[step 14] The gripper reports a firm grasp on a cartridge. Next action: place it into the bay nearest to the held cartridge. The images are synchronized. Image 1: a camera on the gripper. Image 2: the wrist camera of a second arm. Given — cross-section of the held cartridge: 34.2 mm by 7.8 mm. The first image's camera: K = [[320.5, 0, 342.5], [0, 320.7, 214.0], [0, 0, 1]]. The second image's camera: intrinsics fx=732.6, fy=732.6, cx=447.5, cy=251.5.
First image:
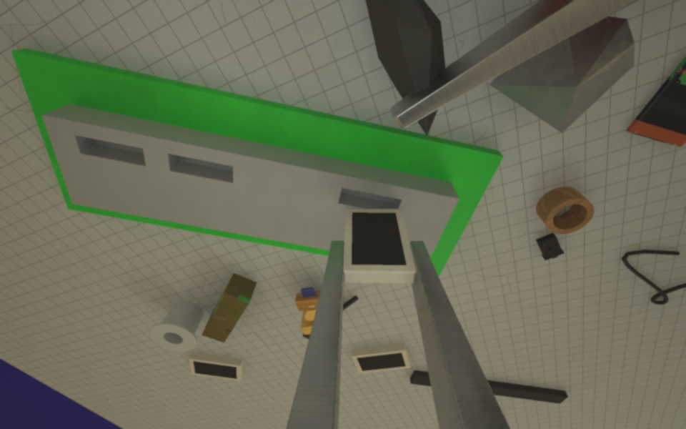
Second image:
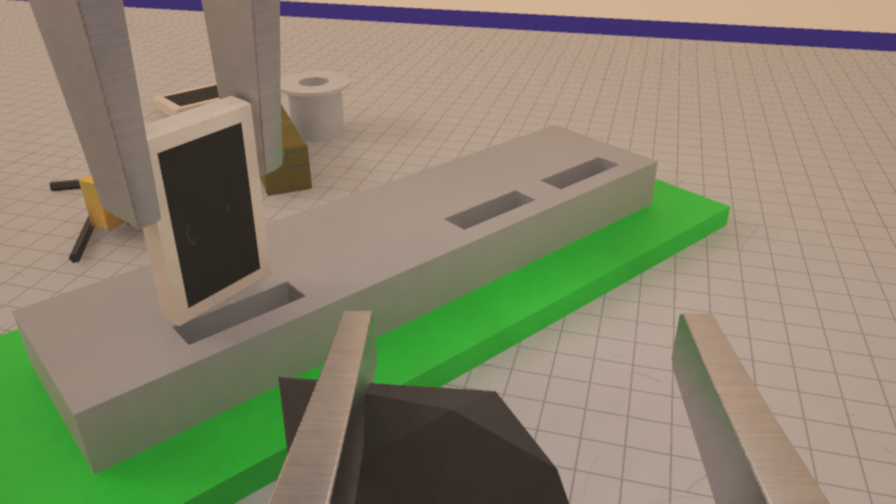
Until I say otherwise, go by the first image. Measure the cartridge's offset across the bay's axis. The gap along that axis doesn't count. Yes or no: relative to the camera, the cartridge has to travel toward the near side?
Yes
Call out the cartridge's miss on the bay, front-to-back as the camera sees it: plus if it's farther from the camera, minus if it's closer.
+6.5 mm
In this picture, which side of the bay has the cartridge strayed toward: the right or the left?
It has strayed toward the right.
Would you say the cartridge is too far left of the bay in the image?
No
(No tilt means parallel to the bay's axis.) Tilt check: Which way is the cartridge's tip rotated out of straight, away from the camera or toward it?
The tip is rotated 3° away from the camera.
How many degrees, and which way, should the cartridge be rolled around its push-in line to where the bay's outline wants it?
12° clockwise.
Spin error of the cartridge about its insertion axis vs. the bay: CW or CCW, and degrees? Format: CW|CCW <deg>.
CCW 12
